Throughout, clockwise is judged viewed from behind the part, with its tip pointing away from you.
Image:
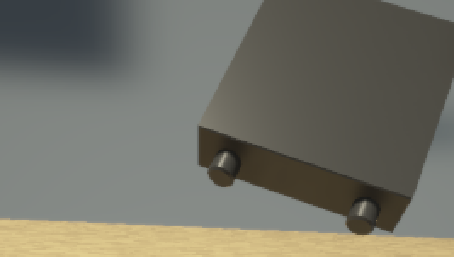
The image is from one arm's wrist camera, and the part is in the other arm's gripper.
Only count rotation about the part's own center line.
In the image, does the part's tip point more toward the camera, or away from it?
Toward
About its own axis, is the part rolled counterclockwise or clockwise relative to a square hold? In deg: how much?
Counterclockwise, 25 degrees
